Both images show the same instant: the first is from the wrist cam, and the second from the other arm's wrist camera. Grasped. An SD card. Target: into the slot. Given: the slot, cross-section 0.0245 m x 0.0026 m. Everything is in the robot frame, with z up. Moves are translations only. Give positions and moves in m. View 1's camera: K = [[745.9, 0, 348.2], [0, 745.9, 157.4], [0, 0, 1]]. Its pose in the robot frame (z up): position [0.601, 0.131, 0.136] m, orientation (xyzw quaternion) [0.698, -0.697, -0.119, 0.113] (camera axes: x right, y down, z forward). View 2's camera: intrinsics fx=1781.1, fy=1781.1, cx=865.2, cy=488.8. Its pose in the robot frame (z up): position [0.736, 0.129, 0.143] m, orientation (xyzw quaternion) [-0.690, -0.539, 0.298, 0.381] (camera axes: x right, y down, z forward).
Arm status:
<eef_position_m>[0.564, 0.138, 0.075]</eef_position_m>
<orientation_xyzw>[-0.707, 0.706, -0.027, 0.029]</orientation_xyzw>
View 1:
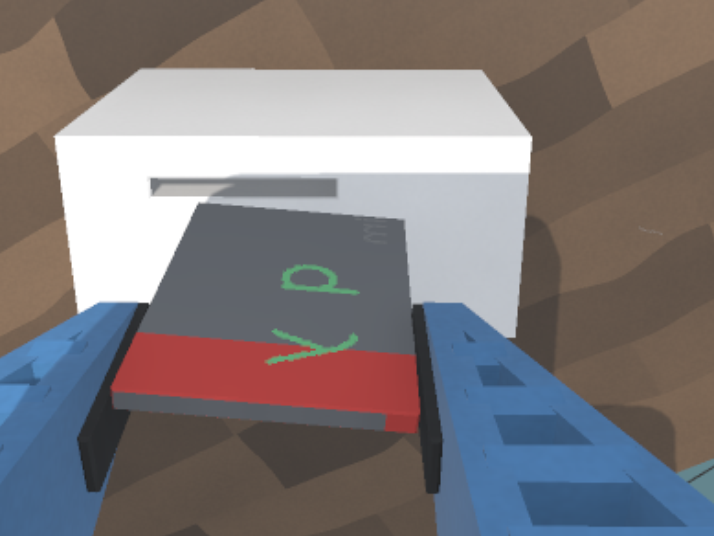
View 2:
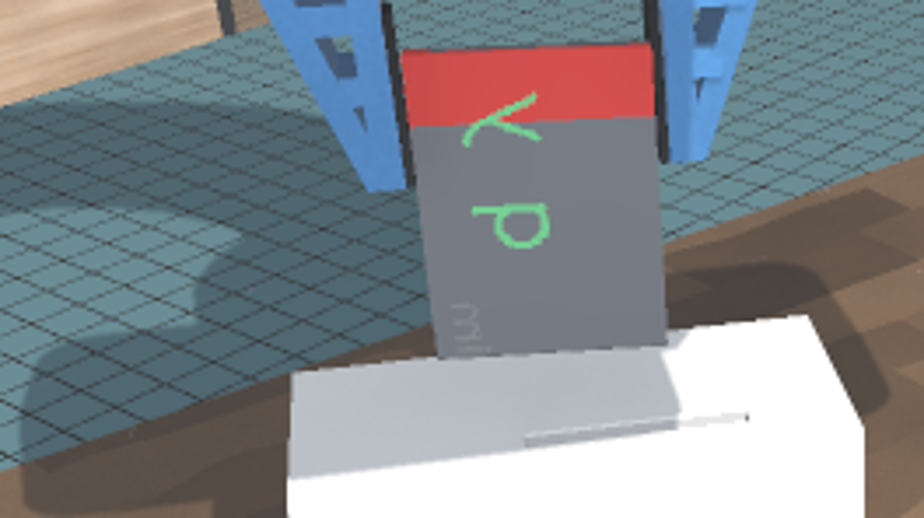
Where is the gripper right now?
[0.564, 0.138, 0.075]
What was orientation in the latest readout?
[-0.707, 0.706, -0.027, 0.029]
